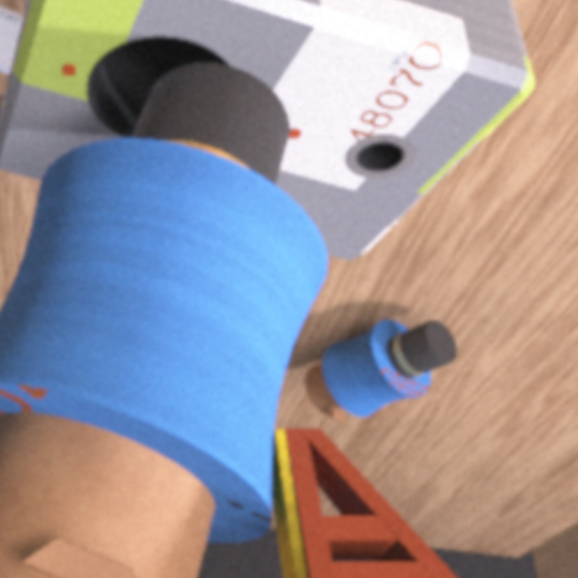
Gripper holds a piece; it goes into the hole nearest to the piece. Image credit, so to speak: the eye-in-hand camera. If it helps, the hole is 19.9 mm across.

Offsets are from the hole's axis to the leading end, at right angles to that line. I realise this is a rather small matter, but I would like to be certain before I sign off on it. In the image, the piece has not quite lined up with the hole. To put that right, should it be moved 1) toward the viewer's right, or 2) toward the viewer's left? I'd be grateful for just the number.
2

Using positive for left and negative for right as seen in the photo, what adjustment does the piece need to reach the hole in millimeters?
+7.9 mm

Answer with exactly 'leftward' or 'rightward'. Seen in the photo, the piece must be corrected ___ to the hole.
leftward

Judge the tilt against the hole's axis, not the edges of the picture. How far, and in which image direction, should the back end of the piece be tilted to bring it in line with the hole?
13° to the right

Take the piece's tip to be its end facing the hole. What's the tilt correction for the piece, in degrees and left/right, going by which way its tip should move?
13° left

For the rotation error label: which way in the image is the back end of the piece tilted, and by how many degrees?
Left, 13°
